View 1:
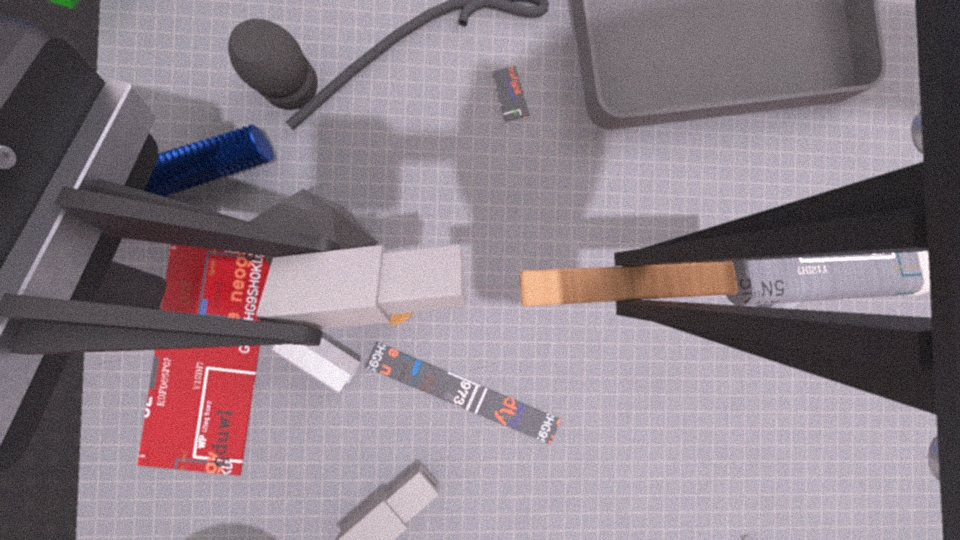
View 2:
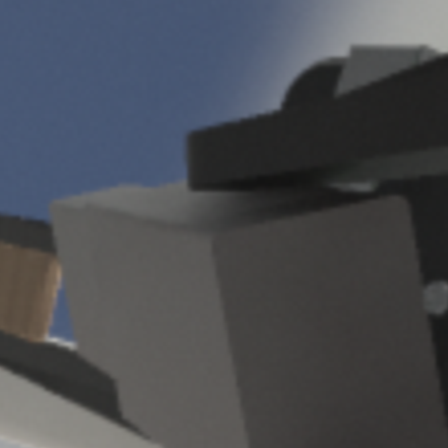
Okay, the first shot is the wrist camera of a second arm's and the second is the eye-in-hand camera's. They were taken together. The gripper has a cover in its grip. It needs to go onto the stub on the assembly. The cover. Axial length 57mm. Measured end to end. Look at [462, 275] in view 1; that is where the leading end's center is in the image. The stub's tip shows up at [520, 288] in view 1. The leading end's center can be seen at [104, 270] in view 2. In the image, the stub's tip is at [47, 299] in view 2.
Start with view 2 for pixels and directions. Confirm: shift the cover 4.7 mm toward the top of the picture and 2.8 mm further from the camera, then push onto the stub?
Not yet. That move goes the wrong way. Swing the cover's tail end 3° toward the top of the picture and 12° further from the camera, pivoting on its leading end. Twist it 24° clockwise, as seen from its tail end. Shift the cover 4.7 mm toward the bottom of the picture and 2.8 mm further from the camera. Then slide it straight on.
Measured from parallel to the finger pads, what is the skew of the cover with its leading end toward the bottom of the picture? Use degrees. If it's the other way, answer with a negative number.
-8
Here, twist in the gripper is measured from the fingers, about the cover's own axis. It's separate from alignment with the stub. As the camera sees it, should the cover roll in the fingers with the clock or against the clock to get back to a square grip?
with the clock
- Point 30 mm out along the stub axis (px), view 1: [416, 293]
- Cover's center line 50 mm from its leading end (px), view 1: [299, 292]
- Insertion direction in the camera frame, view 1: [0.99, -0.04, 0.14]
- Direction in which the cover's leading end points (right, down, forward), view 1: [0.99, -0.11, -0.06]
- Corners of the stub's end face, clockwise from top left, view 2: [50, 260], [60, 262], [44, 338], [34, 336]
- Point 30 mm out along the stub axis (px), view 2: [182, 340]
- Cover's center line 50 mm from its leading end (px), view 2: [293, 347]
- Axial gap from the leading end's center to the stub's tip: 16.5 mm
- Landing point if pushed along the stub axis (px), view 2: [37, 254]
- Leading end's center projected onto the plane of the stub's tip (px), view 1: [517, 272]
